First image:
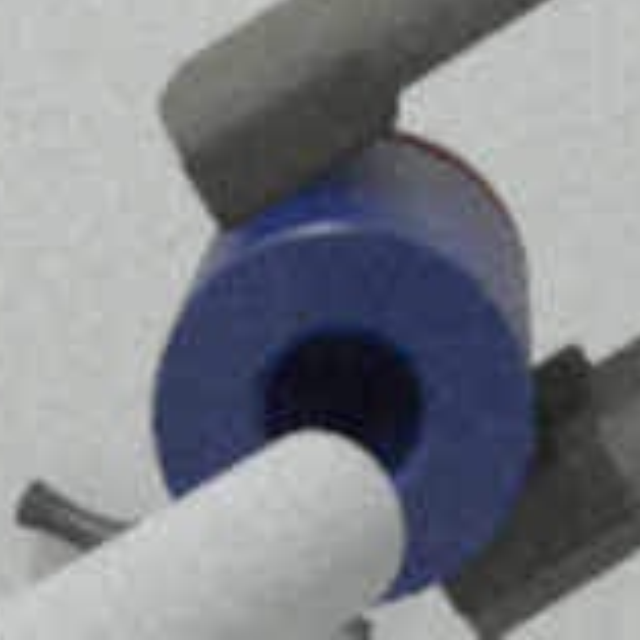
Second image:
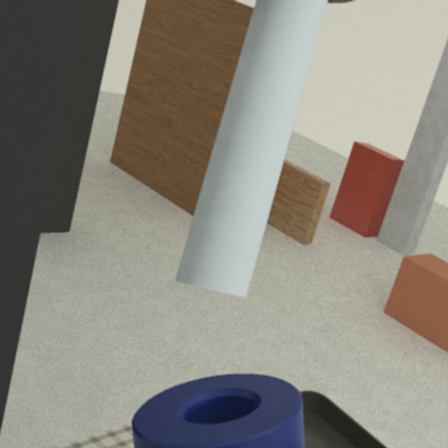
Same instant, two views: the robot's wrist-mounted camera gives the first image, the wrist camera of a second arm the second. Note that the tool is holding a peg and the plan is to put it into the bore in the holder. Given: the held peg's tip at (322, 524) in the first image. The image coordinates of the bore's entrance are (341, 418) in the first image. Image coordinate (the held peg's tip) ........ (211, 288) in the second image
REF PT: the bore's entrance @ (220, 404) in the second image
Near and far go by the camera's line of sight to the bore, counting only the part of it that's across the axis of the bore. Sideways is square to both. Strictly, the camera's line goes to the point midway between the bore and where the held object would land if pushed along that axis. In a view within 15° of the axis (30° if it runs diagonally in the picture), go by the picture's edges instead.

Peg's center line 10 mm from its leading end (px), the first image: (244, 576)
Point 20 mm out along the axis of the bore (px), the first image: (321, 523)
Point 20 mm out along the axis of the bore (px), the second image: (211, 289)
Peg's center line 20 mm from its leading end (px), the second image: (244, 169)
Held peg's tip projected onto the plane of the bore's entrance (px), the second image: (219, 405)
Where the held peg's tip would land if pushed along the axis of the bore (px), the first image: (342, 419)
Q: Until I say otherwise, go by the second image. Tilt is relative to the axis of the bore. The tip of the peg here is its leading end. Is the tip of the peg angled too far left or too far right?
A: Too far left
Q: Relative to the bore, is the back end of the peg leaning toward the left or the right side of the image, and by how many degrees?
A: Toward the right side, 19 degrees
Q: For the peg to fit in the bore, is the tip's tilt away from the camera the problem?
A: No
